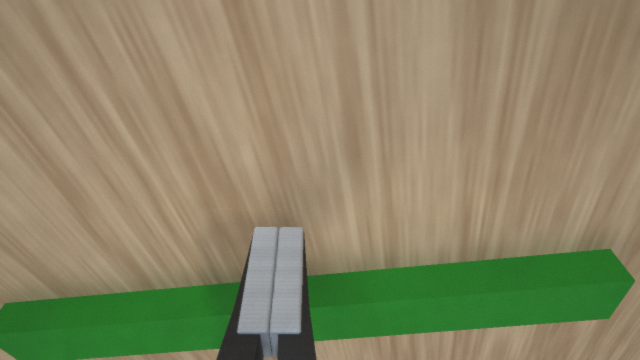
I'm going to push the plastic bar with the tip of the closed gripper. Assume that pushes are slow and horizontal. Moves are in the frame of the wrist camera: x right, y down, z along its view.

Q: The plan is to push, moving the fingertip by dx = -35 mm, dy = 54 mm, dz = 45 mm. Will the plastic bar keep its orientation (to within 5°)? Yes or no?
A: No

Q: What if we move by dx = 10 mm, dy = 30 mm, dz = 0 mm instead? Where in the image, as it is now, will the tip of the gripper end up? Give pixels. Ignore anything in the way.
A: (311, 332)

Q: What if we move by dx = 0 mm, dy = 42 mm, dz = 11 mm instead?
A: (283, 352)
